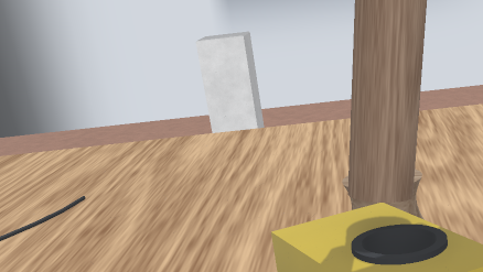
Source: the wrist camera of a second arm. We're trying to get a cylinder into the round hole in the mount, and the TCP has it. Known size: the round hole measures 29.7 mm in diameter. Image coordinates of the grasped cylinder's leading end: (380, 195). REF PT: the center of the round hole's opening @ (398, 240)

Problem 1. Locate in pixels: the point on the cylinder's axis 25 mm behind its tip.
(383, 134)
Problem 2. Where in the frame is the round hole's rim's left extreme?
(361, 243)
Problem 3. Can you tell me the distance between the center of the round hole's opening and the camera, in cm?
28.1 cm
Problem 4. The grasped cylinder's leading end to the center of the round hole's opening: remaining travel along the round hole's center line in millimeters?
10.6 mm
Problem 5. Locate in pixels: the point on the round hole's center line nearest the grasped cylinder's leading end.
(396, 214)
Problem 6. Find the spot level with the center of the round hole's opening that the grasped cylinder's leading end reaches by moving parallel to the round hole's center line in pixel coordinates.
(382, 218)
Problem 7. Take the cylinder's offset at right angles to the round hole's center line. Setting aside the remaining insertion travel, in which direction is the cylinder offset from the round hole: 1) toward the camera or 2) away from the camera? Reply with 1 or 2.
2
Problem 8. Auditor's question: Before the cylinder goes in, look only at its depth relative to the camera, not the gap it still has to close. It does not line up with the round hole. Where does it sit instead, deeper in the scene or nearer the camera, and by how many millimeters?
Deeper in the scene, 28.1 mm
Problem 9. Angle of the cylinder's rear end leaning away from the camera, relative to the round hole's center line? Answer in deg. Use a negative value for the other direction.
4.3
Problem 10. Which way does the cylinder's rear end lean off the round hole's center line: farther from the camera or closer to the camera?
Farther
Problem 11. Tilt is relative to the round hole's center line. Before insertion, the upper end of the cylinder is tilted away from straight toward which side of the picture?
Right
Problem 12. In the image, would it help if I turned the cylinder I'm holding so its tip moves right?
Yes
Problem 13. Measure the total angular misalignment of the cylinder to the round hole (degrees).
8.7
